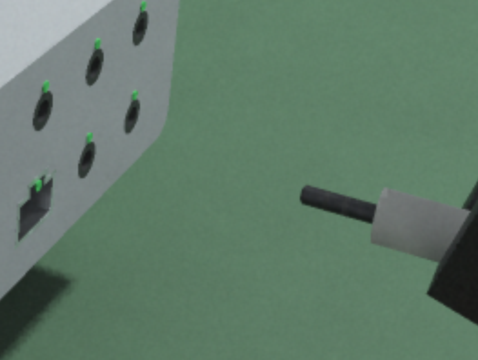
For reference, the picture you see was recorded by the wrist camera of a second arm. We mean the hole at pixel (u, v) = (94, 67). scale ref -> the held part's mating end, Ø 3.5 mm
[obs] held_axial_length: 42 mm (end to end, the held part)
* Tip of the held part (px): (301, 193)
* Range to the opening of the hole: 29.5 cm
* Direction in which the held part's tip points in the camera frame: [-0.93, -0.20, 0.31]
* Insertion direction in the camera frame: [-0.91, -0.21, 0.35]
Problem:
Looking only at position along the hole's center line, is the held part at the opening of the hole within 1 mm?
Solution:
No
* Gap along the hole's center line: 44.1 mm
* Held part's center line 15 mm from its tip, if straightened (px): (382, 218)
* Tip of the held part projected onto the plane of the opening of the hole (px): (81, 125)
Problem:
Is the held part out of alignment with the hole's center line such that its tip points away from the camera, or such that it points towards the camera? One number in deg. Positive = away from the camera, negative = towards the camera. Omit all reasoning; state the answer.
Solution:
-3
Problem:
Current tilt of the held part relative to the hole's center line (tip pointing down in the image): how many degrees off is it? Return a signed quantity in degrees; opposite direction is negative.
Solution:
1
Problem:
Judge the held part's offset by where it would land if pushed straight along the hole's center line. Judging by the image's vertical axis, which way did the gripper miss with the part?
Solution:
Down
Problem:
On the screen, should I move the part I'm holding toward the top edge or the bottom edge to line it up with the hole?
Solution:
top
